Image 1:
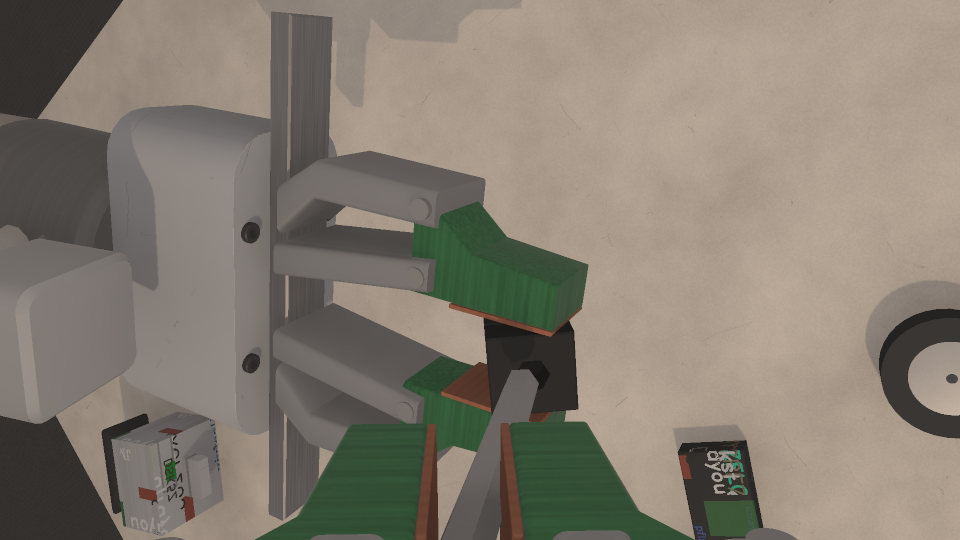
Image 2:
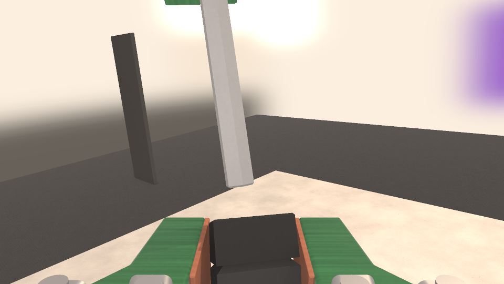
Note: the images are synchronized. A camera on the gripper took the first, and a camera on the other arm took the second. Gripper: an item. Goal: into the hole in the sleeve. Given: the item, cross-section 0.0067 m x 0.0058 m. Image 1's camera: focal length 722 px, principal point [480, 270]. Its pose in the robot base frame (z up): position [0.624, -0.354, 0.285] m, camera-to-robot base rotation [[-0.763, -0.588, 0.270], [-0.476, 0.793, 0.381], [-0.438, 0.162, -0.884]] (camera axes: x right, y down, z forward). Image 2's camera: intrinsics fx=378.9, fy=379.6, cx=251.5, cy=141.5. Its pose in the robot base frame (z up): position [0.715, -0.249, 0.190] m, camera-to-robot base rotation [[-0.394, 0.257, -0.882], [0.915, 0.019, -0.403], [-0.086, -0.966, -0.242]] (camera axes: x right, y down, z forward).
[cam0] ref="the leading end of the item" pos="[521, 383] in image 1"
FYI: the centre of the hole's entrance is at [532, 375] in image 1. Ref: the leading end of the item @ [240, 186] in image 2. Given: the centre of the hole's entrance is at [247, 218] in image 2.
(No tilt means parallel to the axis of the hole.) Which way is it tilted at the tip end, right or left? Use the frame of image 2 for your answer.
right
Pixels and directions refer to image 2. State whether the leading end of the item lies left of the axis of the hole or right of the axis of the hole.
left
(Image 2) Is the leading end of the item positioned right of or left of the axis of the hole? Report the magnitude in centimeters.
0.10 cm left
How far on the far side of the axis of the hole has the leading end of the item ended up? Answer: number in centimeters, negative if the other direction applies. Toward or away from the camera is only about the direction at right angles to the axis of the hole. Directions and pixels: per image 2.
-0.29
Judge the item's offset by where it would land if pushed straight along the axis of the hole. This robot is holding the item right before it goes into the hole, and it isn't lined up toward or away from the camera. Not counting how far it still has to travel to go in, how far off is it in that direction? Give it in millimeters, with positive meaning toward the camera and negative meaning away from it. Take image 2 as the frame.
+2.9 mm
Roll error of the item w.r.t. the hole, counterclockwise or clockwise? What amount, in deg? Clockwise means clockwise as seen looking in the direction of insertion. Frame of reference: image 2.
2° counterclockwise
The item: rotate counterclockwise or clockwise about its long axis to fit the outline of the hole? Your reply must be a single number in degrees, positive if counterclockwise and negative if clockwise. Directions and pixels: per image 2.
-2
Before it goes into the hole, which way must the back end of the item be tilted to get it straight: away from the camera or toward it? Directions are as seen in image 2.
The back end must be tilted 11° away from the camera.
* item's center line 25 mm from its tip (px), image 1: [505, 431]
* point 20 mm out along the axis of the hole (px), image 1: [542, 417]
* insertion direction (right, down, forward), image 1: [-0.02, -0.23, 0.97]
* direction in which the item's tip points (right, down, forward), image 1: [0.16, -0.16, 0.97]
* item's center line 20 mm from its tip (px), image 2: [227, 99]
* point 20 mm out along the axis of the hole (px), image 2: [239, 134]
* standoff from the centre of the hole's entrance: 0.72 cm
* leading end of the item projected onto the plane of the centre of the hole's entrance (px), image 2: [243, 218]
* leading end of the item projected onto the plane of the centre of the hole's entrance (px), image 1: [519, 370]
